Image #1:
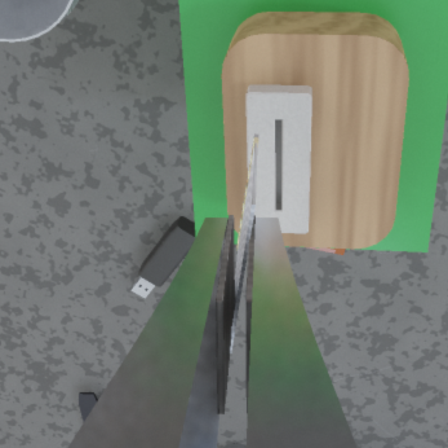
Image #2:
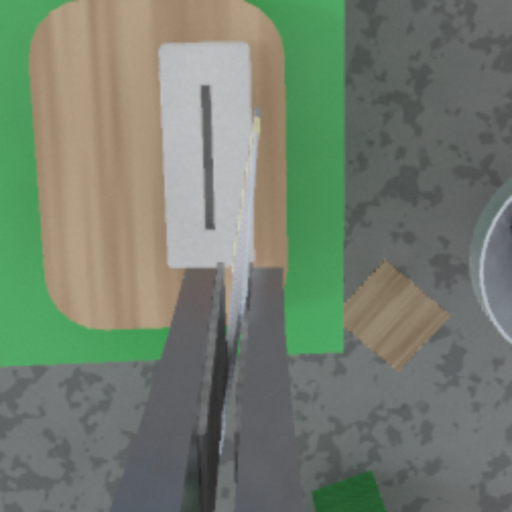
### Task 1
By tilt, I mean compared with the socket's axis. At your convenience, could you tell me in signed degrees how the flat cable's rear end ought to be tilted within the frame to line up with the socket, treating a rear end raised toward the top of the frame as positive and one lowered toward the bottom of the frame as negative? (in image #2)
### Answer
+15°

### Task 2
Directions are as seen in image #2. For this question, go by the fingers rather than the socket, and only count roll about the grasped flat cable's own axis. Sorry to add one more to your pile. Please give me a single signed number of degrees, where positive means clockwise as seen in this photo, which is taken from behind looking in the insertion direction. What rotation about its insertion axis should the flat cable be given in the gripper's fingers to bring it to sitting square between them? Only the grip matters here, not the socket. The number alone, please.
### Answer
-9

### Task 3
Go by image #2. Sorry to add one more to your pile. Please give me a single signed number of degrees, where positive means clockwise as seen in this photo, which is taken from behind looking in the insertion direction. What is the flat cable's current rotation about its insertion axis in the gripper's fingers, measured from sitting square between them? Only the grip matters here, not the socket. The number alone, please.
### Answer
9

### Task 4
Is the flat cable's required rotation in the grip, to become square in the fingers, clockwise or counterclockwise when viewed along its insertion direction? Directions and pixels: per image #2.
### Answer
Counterclockwise

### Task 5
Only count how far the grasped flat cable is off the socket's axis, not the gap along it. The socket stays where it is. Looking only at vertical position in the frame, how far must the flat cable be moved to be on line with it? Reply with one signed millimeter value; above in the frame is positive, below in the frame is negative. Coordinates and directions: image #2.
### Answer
+1 mm

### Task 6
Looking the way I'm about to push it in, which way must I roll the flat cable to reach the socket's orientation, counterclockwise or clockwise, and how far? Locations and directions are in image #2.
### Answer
Counterclockwise, 9°.

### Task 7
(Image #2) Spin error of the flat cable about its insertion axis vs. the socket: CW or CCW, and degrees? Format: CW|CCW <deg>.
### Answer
CW 9

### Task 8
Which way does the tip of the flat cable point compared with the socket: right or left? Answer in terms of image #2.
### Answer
Right

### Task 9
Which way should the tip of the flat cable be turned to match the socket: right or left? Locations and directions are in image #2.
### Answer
Left

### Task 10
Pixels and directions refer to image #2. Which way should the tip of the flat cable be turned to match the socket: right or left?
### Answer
Left

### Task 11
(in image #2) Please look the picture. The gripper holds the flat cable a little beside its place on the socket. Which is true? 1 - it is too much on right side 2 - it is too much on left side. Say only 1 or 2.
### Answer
1

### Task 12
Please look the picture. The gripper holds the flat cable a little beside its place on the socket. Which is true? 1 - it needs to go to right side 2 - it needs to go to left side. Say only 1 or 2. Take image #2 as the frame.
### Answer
2

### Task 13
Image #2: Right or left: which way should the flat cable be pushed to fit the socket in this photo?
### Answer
It should be pushed to the left.
